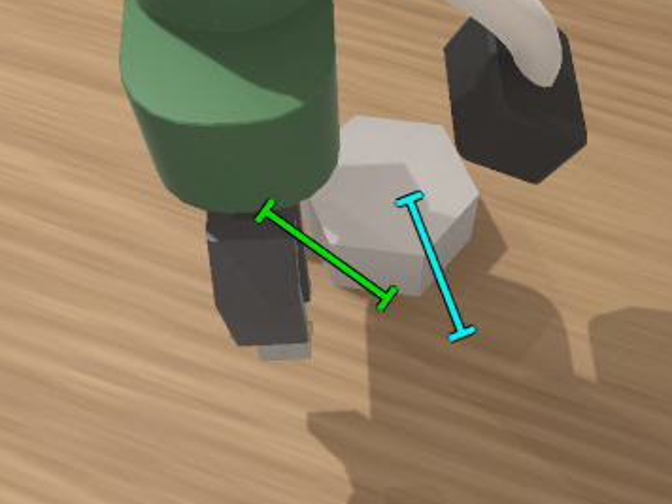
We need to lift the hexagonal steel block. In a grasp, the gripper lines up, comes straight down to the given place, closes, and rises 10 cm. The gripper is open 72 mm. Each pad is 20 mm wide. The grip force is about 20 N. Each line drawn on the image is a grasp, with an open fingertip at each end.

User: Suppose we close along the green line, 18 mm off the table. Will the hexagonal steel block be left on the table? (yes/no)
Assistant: yes
